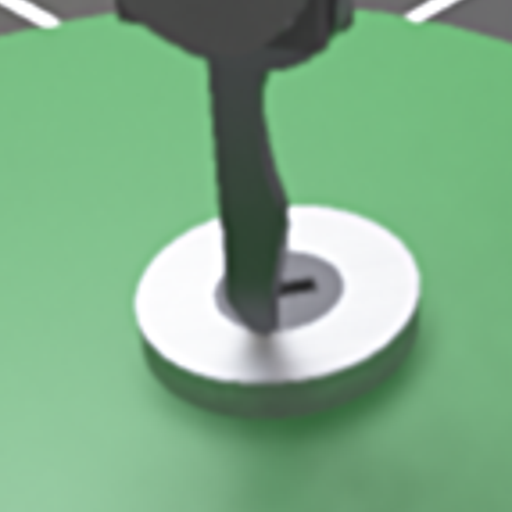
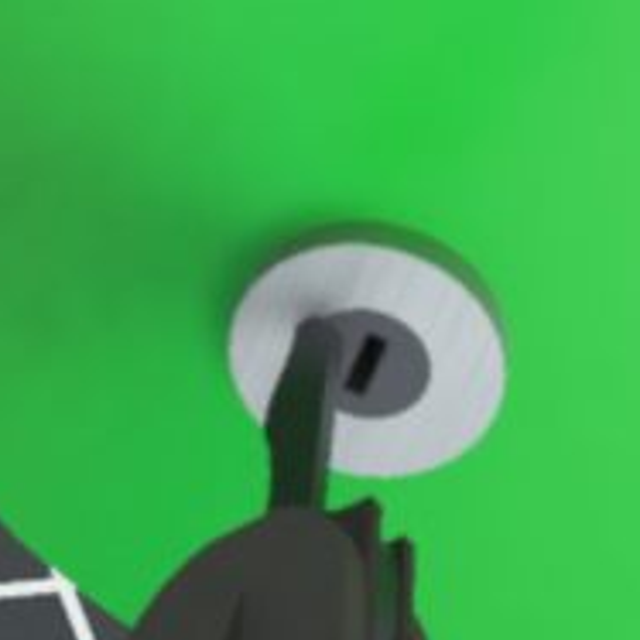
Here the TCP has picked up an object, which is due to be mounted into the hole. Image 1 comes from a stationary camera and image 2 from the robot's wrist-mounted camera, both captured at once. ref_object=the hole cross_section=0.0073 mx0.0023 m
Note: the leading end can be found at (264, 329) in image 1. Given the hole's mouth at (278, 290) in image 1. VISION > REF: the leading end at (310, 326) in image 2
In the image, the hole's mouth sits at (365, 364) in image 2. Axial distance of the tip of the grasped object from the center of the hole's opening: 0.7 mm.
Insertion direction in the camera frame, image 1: [-0.03, 0.89, 0.46]

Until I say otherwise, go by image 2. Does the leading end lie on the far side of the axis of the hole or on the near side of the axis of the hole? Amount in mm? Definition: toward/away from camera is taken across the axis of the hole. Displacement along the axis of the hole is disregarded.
3 mm to the near side

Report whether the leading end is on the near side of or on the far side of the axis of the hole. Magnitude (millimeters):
3 mm to the near side
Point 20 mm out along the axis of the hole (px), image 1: (268, 120)
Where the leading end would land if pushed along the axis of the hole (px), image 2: (312, 322)
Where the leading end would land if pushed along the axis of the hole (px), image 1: (264, 335)
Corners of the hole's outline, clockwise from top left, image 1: (239, 288), (314, 277), (318, 291), (242, 303)
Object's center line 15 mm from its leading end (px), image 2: (296, 431)

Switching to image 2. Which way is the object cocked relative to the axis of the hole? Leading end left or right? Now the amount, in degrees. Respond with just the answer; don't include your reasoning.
7° left

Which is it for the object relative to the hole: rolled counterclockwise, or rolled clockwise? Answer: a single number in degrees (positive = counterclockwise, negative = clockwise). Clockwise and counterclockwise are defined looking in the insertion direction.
-36

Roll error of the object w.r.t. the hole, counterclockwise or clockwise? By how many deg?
36° clockwise

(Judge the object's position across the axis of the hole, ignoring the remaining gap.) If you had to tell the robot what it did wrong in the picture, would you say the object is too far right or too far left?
I'd say it's too far left.

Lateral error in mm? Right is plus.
-6 mm
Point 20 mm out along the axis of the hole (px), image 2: (326, 501)

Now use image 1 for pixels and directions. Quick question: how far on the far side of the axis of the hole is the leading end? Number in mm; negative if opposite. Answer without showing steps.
-7
